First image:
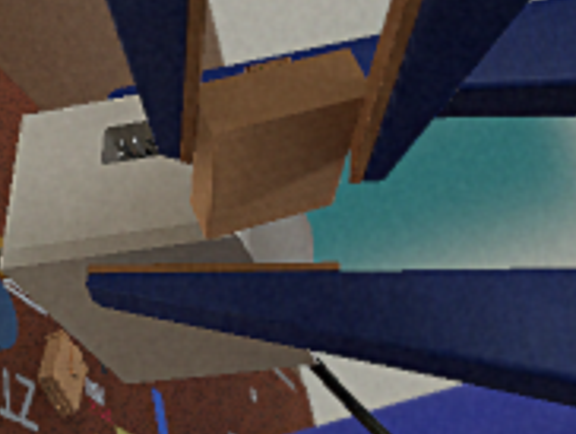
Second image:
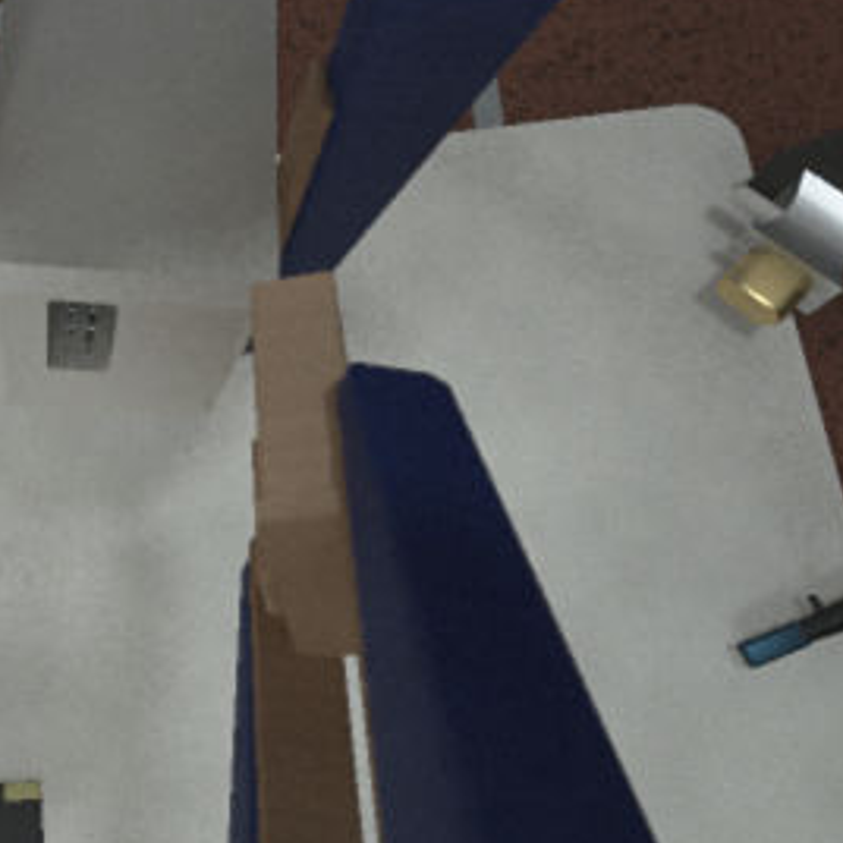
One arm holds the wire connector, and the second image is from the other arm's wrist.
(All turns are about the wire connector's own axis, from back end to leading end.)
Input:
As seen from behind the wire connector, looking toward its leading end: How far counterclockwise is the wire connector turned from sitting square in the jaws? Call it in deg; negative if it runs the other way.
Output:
26

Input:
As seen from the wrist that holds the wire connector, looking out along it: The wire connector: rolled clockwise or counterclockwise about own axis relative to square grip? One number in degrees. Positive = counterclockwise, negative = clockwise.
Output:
26

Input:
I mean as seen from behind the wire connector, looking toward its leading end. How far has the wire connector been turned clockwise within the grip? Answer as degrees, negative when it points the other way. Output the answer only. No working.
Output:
-26

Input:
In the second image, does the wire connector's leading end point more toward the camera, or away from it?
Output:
away
